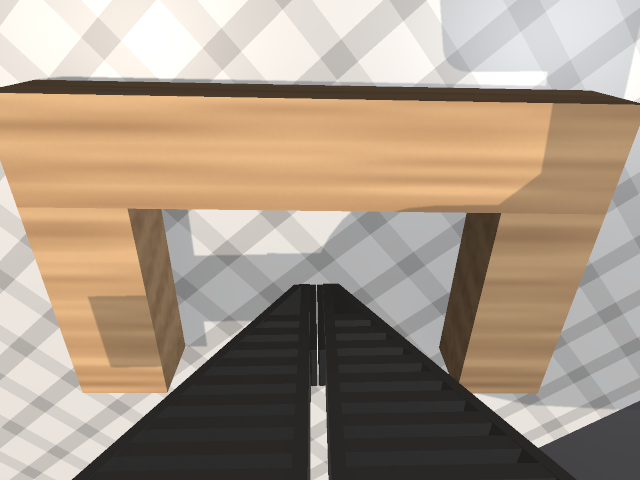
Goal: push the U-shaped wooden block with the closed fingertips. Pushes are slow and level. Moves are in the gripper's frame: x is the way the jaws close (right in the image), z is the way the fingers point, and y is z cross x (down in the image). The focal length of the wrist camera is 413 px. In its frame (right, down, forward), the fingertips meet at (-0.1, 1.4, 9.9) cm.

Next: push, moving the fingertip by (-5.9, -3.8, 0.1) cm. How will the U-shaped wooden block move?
It slides, and turns clockwise by about 15° (seen from above).
